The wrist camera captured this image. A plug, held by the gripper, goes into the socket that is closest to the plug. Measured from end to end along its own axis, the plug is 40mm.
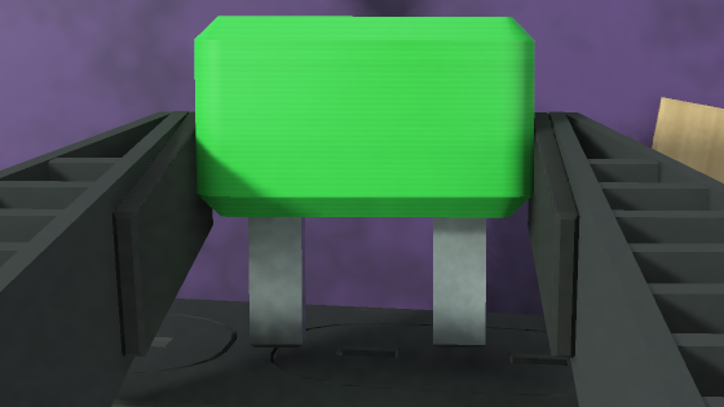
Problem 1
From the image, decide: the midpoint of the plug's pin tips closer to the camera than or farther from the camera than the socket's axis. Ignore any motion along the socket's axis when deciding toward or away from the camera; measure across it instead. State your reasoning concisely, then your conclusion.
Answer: Leading end at (368, 344), socket at (453, 355)
Gap along the axis ≈ 2.7 mm
Pushed straight in, it lands at (367, 366)
Its miss has a component of 14.4 px closer to the camera
Scale that way ≈ 1.87 px/mm
Offset = 14.4 / 1.87 = 7.7 mm
Final answer: closer

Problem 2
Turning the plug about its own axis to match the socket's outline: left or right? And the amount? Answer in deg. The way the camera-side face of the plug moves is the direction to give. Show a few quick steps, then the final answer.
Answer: Across its leading end, its midline runs from (252, 344) to (485, 344)
Matched to the socket, that would run from (252, 344) to (485, 345)
So it's rolled about 1° right
Final answer: 1° left

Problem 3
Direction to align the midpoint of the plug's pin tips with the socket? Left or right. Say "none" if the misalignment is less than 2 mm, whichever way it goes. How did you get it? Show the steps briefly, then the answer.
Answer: Leading end at (368, 344), socket at (453, 355)
Gap along the axis ≈ 2.7 mm
Pushed straight in, it lands at (367, 366)
Its miss has a component of 85.6 px left
Scale that way ≈ 8.02 px/mm
Offset = 85.6 / 8.02 = 10.7 mm
Final answer: right

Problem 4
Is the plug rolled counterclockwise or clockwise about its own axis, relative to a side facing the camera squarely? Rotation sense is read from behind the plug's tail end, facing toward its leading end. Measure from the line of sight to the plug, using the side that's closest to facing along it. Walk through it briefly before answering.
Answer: Across its leading end, its midline runs from (252, 344) to (485, 344)
Square to the camera, that would run from (251, 346) to (484, 343)
So it's rolled about 3° clockwise
Final answer: clockwise

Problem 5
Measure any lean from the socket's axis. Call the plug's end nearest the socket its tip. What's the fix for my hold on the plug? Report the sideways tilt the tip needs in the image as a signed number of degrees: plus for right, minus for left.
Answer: -2°

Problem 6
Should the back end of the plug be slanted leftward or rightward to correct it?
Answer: It should be slanted rightward.

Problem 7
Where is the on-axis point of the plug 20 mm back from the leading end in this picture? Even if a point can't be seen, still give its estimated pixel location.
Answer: (368, 181)

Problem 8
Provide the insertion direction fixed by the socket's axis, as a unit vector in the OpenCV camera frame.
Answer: [-0.04, 1.00, 0.07]
